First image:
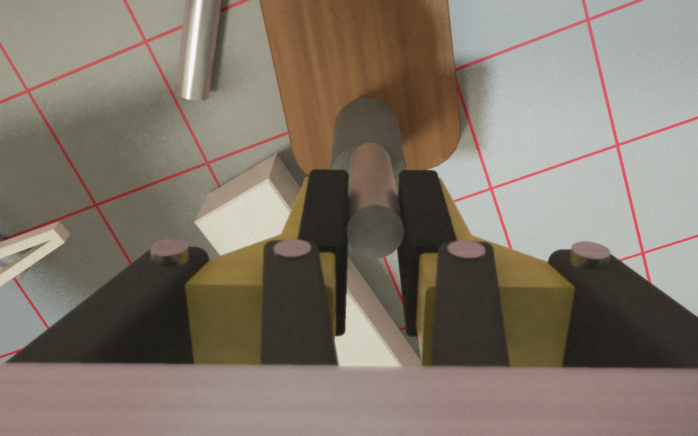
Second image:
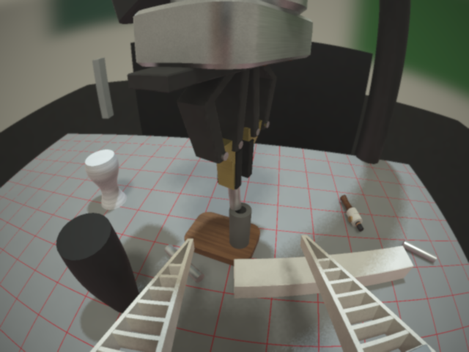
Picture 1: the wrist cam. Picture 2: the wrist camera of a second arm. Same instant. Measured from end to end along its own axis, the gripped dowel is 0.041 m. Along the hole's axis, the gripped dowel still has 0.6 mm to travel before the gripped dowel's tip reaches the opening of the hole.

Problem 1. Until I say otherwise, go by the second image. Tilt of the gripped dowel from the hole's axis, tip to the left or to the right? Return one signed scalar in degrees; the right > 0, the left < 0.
5
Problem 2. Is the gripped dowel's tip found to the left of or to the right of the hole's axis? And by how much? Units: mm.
4 mm left
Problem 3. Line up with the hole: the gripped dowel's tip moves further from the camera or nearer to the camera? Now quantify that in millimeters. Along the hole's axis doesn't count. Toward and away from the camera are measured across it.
2 mm nearer
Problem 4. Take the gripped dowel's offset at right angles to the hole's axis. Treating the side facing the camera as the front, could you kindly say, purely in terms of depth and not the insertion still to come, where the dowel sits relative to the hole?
Behind it
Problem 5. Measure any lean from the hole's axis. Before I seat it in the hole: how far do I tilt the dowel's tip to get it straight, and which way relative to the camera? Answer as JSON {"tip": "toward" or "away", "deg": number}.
{"tip": "away", "deg": 3}
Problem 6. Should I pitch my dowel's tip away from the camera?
Yes.
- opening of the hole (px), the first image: (368, 181)
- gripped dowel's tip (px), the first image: (370, 163)
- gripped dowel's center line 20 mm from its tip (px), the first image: (372, 191)
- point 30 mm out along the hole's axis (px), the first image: (370, 248)
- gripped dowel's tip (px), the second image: (235, 206)
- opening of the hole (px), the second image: (240, 209)
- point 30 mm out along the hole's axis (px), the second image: (241, 175)
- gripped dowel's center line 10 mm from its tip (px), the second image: (234, 195)
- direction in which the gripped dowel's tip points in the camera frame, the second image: [0.07, 0.84, 0.54]
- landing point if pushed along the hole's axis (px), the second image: (235, 207)
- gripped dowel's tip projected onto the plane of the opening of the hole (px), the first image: (370, 162)
